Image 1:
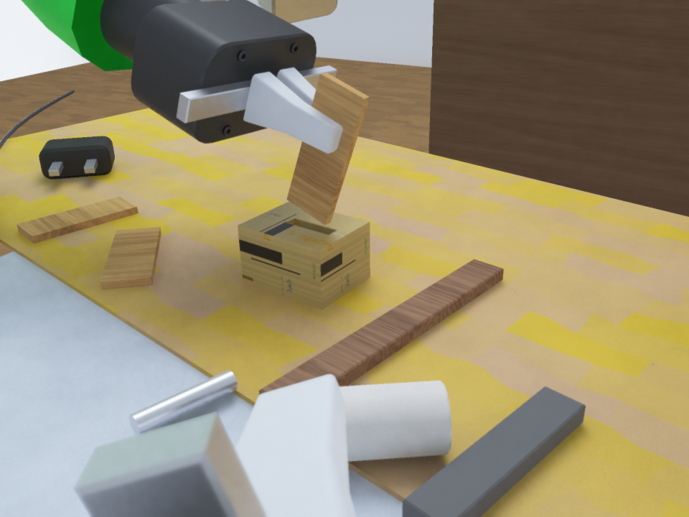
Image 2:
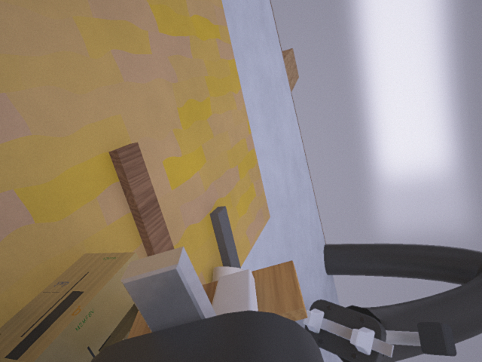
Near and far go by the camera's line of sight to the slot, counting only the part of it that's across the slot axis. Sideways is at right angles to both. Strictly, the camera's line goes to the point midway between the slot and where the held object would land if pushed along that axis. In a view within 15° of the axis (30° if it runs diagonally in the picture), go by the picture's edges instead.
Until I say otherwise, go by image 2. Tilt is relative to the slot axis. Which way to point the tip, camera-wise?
Away from the camera.
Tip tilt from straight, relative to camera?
9° toward the camera.
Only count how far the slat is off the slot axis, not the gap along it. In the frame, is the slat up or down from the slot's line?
It's down from the line in the frame.
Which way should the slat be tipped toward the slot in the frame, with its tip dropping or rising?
rising
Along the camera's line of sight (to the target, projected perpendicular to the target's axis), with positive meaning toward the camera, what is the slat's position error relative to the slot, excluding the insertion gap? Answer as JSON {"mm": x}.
{"mm": 2.1}
